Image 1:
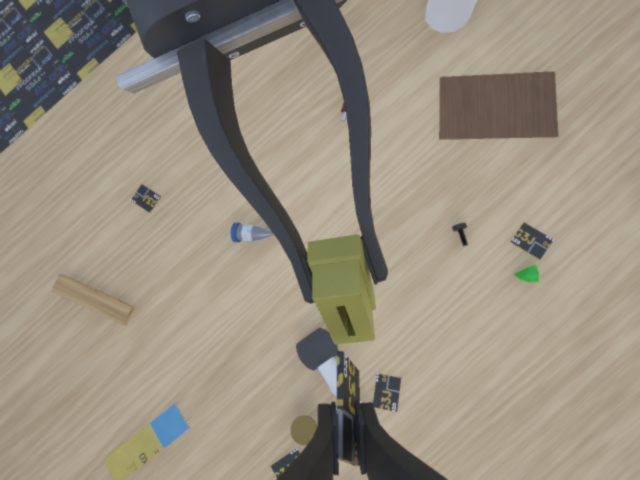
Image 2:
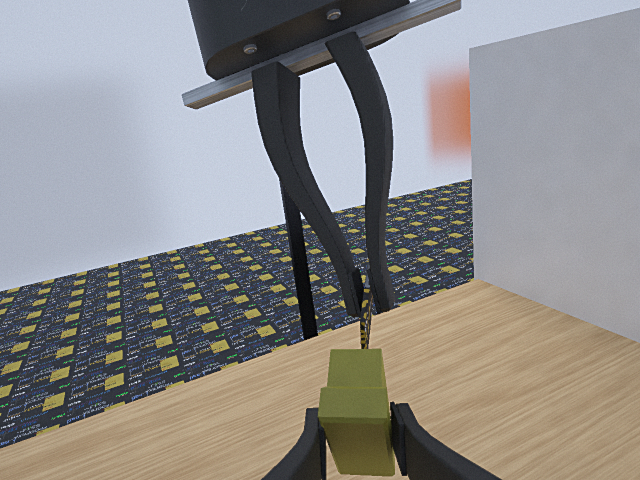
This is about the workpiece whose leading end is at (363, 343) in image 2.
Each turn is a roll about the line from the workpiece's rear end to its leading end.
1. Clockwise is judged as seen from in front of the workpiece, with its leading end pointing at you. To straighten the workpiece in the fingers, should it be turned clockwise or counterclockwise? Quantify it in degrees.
17 degrees counterclockwise
